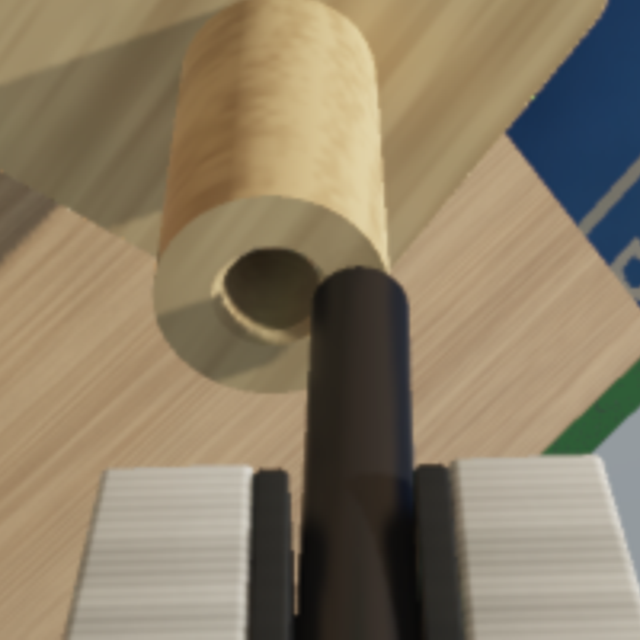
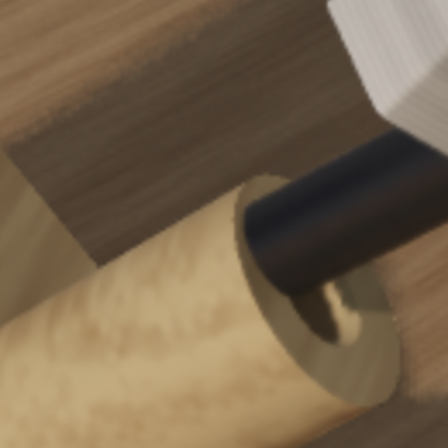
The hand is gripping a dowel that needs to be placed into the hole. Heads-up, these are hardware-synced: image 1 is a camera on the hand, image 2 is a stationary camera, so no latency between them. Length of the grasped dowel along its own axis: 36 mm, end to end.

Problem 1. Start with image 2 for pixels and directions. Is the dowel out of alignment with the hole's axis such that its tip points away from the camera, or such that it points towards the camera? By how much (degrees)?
Towards, 1 degree
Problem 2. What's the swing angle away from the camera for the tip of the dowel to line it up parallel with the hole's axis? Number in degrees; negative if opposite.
+1
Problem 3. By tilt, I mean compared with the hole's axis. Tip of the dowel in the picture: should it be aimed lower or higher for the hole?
lower
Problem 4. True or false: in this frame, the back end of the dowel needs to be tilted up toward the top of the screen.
True
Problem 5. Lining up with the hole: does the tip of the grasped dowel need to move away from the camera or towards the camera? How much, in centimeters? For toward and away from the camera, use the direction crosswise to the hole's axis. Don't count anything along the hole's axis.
Away, 0.50 cm
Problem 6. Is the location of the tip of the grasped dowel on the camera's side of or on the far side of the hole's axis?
Camera's side
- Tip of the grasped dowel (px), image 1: (360, 308)
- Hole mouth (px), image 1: (271, 296)
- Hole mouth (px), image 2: (318, 289)
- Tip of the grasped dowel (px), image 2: (275, 249)
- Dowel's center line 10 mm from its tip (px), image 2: (409, 180)
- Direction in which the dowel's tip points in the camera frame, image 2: [-0.70, 0.41, 0.59]
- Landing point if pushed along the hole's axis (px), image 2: (257, 260)
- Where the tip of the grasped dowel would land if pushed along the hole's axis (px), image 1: (359, 291)
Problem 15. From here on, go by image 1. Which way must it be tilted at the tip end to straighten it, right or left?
left
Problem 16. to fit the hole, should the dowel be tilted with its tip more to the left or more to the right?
left
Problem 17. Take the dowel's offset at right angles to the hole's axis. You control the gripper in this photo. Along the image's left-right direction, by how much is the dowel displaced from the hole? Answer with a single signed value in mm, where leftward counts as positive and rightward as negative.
-6.1 mm
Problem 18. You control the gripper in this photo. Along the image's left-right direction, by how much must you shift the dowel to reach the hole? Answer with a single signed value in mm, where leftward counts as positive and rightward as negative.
+6.1 mm
